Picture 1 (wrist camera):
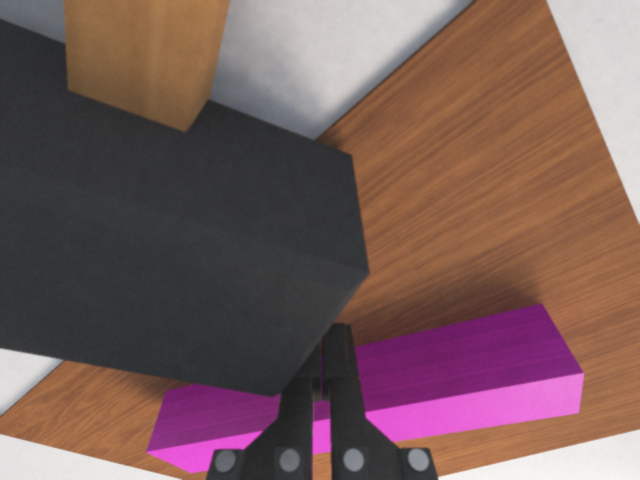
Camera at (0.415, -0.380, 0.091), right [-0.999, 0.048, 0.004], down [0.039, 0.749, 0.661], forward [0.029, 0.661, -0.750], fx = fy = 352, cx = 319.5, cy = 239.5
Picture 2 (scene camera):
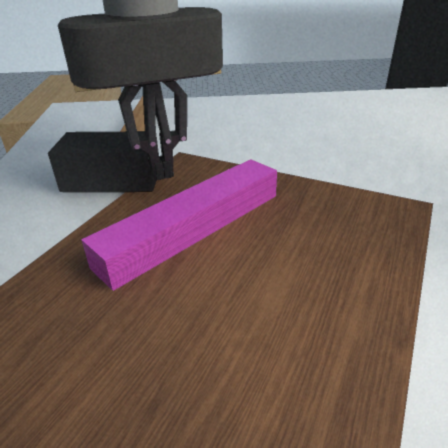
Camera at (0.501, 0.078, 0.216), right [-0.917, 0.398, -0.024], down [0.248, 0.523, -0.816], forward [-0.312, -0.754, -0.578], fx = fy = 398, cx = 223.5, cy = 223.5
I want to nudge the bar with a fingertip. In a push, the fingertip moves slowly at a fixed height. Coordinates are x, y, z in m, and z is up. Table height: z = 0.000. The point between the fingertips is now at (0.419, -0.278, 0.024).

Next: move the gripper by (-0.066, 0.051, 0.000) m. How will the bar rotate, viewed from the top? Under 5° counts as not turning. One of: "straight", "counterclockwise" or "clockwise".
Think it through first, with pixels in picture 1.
The push goes from (320, 336) to (480, 399).
In picture 1, it goes mostly right.
The center of mass is at (341, 400). Projected to the push's height, it's at (342, 419).
The push's line passes above the center of mass.
Pushing right, above the center of mass, turns it clockwise.
Answer: clockwise
